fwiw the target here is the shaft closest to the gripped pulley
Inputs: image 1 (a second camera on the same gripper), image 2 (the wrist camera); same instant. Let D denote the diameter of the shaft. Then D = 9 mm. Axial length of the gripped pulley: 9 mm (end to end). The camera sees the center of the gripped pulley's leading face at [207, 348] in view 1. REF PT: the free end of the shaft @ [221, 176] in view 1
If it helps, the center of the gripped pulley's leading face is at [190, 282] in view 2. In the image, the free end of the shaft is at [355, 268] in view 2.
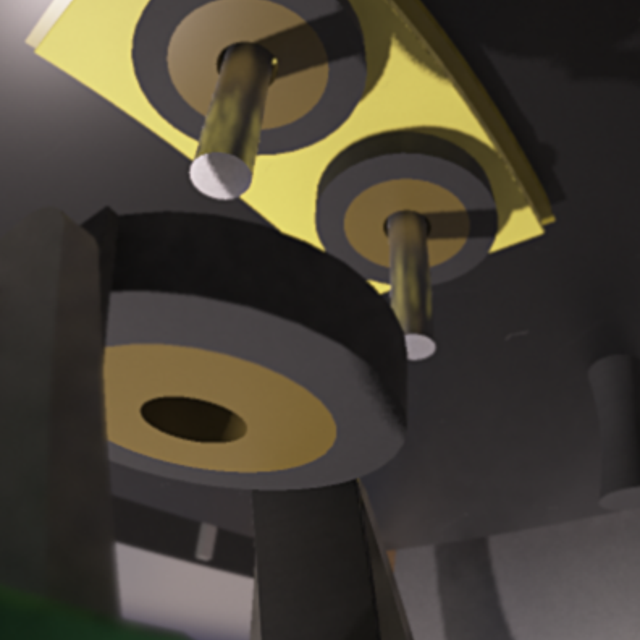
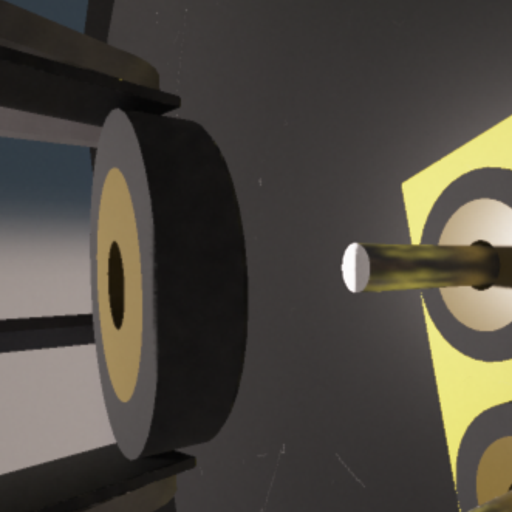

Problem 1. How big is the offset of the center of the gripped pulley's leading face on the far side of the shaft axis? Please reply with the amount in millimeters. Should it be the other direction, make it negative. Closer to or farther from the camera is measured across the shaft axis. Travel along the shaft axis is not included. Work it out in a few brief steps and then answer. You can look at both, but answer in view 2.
View 2: leading end at [190, 282], shaft at [355, 268]
View 1: leading end at [207, 348], shaft at [221, 176]
Let g be the gap along the axis, d the offset away from view 2's camera, and s the offset downward in view 2
s ≈ 1.6 mm
In view 2 it looks 23.2 mm out along the axis: 0.84 g + 0.55 d - 0.01 s = 23.2
In view 1 it looks 2.9 mm across the axis (right is positive): -0.72 d + 0.7 s = 2.9
Solving: g = 29.3 mm, d = -2.5 mm
So: -2.5
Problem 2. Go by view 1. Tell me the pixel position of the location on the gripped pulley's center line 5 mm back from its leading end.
[200, 387]
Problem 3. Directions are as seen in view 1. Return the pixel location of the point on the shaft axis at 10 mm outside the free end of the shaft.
[209, 224]
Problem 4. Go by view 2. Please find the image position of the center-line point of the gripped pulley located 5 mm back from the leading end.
[150, 284]
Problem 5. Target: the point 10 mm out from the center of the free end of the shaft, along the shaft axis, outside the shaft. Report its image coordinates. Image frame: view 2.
[306, 269]
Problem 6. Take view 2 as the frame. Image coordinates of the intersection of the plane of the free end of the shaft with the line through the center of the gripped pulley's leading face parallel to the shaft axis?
[363, 276]
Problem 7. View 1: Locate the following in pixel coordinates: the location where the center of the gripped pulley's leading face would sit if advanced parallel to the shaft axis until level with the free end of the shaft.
[241, 178]
